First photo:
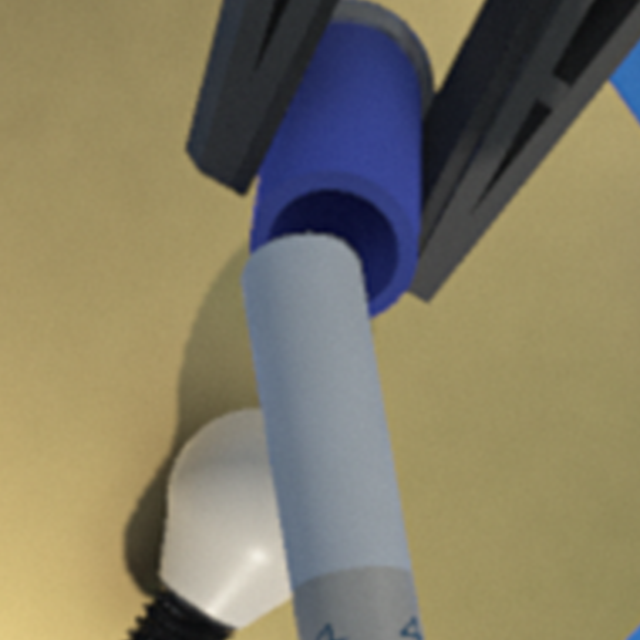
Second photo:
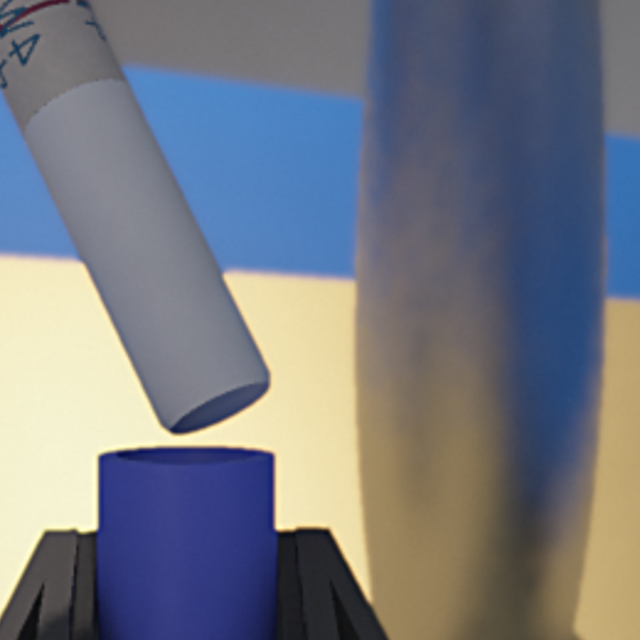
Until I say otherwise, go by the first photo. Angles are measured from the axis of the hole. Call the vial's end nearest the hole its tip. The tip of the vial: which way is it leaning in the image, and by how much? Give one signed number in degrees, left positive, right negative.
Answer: 14°
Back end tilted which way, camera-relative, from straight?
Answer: Away from the camera.
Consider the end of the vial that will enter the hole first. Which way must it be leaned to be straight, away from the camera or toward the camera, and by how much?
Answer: Away from the camera, 29°
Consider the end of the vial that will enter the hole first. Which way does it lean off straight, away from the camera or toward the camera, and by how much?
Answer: Toward the camera, 29°
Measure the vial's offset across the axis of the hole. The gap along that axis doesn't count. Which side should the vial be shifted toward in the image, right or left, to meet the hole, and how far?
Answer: Right, 3 mm
